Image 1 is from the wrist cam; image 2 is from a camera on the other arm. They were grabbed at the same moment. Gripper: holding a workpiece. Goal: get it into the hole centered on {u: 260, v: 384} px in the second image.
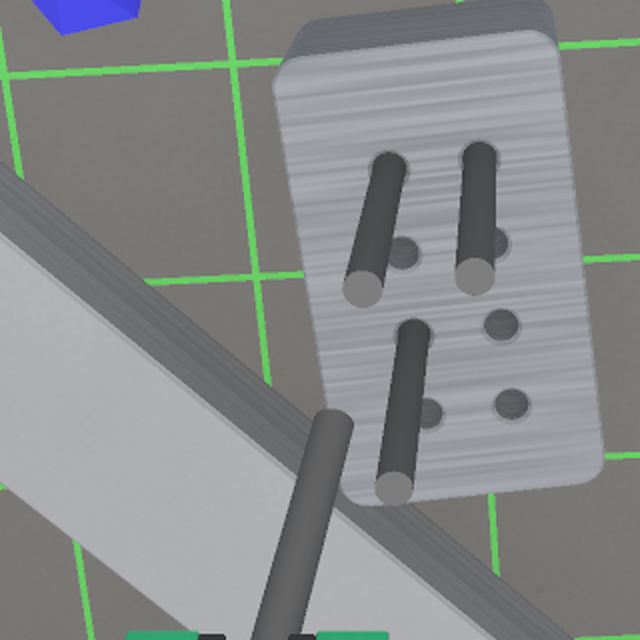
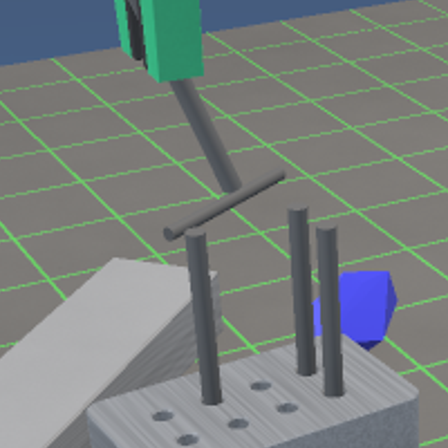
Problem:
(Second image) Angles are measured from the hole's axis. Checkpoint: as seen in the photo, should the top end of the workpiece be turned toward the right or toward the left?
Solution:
right

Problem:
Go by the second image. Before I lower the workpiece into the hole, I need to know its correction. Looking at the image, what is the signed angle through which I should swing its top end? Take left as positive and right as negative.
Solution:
-21°

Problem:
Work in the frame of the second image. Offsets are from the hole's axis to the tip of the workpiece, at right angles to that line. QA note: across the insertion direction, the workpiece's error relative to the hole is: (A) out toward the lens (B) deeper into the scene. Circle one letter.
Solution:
B

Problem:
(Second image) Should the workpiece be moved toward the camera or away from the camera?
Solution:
toward the camera

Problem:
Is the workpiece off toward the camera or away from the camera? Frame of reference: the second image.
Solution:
away from the camera

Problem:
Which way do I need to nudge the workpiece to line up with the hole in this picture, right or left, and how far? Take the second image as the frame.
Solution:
Right, 2 mm

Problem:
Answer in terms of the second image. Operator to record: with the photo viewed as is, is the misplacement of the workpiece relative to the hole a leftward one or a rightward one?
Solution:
Leftward

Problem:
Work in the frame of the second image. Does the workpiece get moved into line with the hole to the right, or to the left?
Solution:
right
